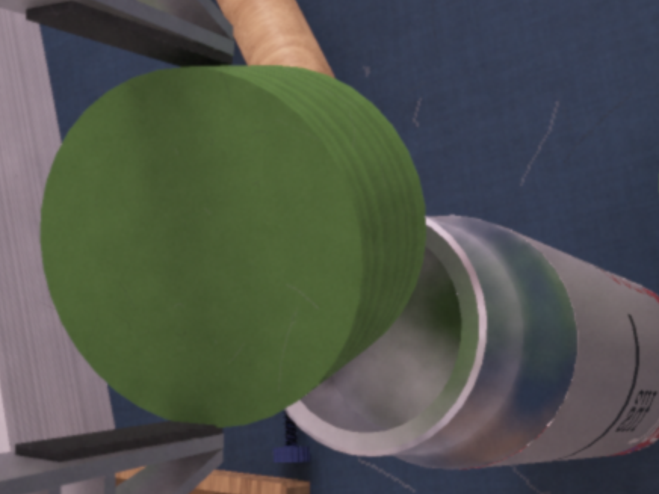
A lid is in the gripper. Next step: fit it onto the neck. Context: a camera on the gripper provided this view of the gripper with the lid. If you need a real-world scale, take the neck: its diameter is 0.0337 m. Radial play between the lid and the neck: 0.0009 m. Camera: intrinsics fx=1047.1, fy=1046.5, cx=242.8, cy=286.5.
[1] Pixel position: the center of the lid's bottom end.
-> (276,222)
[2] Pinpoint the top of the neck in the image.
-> (364,328)
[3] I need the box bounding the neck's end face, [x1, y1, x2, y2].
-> [263, 209, 478, 450]
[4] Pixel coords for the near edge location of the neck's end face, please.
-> (475,357)
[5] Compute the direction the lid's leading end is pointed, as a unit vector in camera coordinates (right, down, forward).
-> [0.43, -0.20, 0.88]
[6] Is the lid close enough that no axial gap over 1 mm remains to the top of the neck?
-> No
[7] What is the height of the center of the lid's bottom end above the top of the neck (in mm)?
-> 14.2
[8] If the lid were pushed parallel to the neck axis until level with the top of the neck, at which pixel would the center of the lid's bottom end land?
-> (332,238)
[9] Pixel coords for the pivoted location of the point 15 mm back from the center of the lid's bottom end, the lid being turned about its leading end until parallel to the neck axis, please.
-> (206,201)
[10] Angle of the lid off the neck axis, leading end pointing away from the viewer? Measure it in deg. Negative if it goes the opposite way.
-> 11.9
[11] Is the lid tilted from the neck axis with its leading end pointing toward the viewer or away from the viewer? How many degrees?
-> 11.9 deg away
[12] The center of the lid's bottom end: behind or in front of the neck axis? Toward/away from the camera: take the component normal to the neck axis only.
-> Behind
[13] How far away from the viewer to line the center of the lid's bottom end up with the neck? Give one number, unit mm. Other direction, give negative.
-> -7.9
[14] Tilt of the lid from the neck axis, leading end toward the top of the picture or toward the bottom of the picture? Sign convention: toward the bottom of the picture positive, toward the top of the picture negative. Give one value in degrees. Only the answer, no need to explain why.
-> -15.4
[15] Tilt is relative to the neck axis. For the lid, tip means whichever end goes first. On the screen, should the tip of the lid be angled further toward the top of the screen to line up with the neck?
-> No
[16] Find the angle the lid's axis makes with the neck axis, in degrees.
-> 19.4
